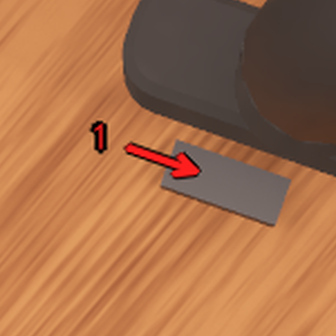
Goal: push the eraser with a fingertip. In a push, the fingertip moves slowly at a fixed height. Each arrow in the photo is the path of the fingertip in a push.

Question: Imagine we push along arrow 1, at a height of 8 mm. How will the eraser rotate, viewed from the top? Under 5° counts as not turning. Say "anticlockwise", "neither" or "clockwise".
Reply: neither
